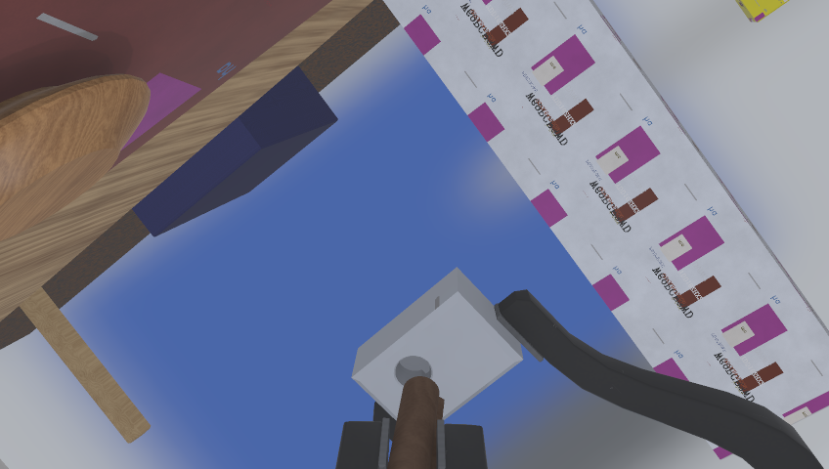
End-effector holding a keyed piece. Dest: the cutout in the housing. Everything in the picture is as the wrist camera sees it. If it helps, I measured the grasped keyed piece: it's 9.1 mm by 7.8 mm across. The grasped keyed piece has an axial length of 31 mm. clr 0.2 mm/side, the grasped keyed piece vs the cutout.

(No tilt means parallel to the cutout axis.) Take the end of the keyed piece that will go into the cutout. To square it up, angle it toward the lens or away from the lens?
Away from the lens
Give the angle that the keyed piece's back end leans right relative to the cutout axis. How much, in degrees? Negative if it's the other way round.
-3
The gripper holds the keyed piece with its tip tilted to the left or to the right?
The tip is tilted to the right.
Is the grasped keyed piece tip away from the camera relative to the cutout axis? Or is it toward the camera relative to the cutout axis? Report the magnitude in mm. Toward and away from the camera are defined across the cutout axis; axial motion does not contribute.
Toward, 2.2 mm
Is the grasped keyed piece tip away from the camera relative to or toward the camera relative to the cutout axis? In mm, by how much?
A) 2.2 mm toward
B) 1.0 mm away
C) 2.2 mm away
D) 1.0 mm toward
A
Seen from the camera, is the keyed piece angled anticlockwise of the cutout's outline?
Yes
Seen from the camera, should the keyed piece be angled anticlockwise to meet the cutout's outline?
No
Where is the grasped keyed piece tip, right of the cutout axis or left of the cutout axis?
Right
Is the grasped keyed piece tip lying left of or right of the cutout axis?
Right
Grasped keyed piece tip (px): (421, 391)
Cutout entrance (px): (413, 373)
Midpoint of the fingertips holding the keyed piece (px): (413, 433)
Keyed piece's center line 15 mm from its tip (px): (414, 435)
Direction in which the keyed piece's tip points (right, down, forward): [0.10, -0.39, 0.92]
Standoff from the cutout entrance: 11.8 mm
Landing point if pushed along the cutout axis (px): (422, 365)
